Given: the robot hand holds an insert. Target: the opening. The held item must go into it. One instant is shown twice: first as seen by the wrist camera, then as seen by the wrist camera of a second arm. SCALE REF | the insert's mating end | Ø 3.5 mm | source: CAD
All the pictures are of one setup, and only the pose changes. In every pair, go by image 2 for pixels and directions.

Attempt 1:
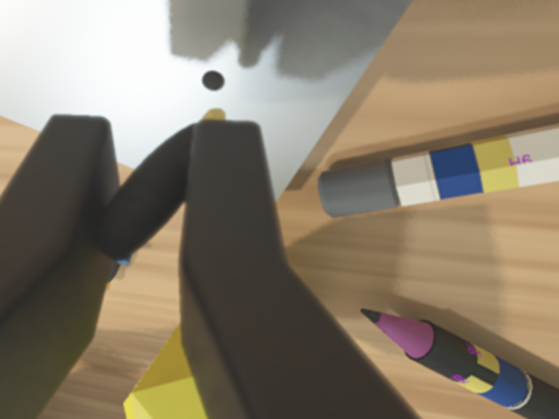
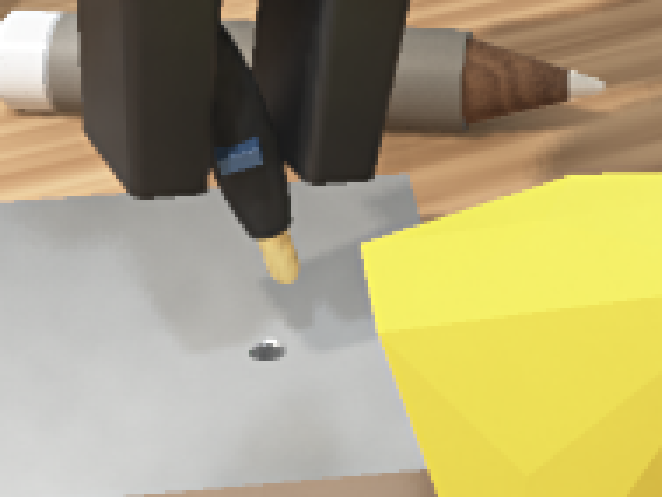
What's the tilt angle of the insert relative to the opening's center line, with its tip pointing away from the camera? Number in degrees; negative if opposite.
4
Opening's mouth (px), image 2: [268, 351]
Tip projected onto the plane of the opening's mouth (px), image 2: [291, 347]

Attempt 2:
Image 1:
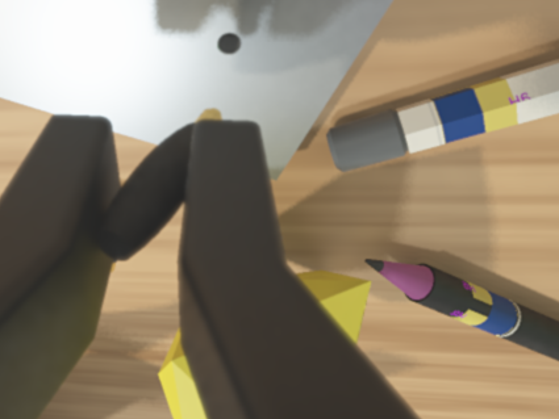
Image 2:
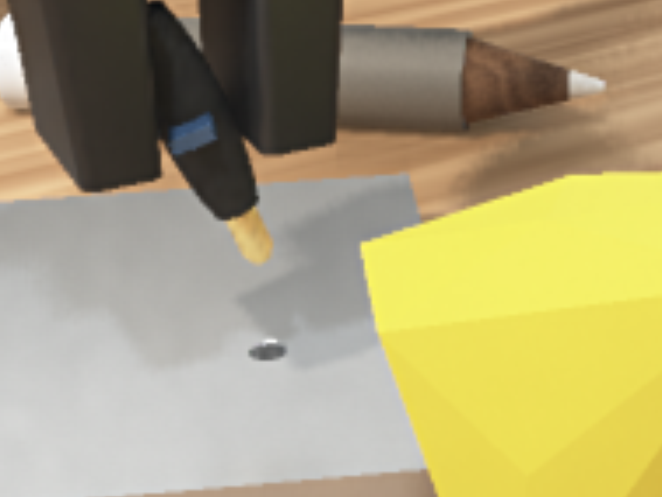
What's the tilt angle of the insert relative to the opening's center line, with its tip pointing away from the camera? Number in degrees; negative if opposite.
4
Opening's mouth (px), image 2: [268, 351]
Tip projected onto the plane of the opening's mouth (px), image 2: [269, 373]

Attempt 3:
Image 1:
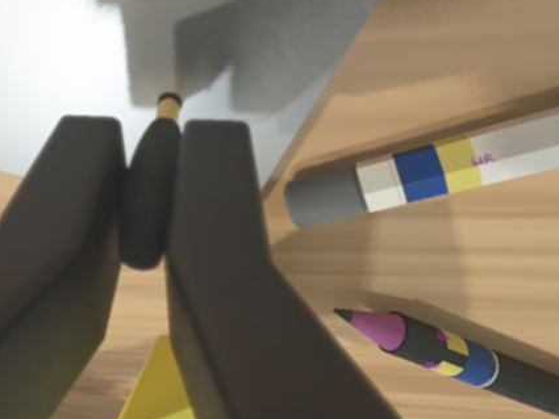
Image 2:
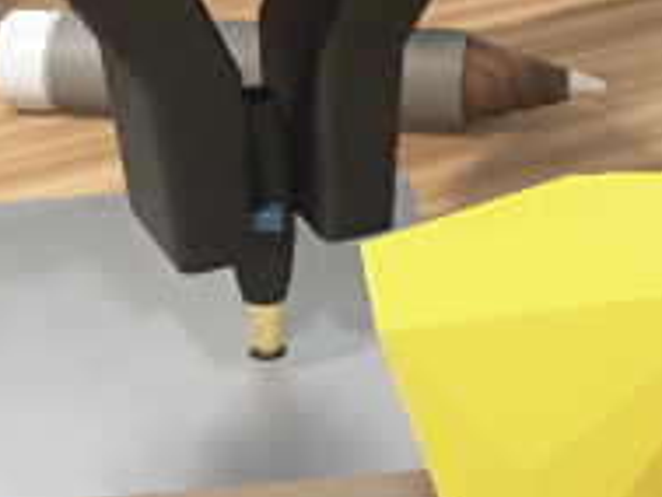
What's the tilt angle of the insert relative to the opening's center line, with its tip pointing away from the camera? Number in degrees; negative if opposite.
0
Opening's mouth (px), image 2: [268, 351]
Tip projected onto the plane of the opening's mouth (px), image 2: [268, 351]
